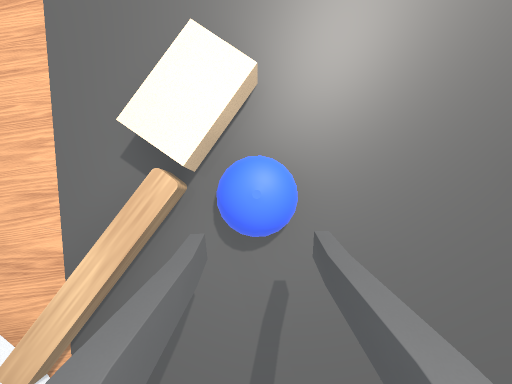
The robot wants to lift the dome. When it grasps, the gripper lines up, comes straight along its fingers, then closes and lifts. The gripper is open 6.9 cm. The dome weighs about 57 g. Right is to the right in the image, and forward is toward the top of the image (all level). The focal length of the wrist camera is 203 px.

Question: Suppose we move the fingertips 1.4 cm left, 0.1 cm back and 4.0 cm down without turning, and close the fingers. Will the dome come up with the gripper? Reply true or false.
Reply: false

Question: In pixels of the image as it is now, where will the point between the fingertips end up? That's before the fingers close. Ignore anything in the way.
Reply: [242, 236]
